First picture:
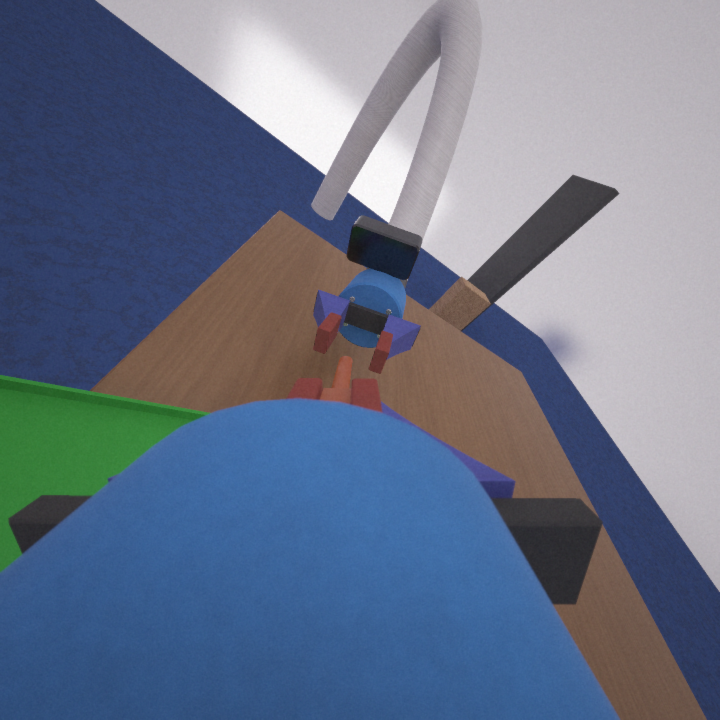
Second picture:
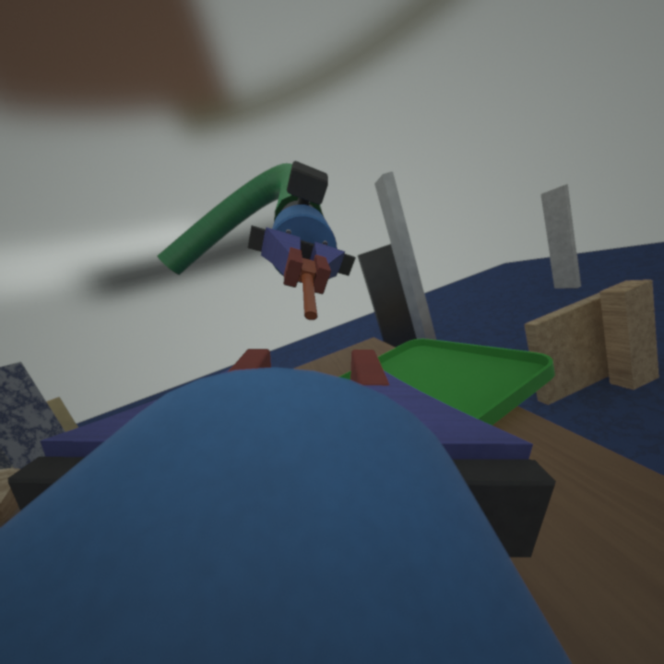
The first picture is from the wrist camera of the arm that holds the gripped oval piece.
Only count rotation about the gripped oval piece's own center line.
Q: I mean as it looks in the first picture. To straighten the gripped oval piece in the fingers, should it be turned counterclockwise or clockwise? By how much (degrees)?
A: 1° counterclockwise
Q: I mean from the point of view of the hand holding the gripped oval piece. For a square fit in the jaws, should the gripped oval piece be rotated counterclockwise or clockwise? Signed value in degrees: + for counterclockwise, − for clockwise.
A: +1
